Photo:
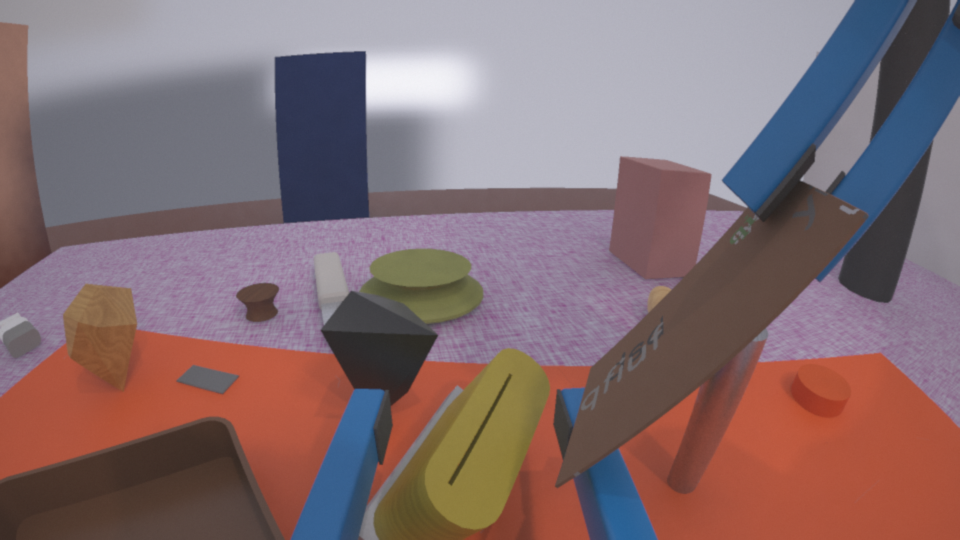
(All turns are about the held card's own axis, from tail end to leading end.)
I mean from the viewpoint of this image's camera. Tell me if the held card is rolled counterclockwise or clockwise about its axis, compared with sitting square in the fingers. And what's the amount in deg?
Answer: 27° counterclockwise
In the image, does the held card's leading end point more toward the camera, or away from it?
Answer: Away
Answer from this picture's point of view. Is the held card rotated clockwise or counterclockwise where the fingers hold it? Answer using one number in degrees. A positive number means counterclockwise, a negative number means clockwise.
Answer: +27
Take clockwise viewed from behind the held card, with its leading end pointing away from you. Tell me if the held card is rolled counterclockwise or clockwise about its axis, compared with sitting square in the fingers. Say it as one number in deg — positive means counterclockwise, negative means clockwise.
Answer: +27
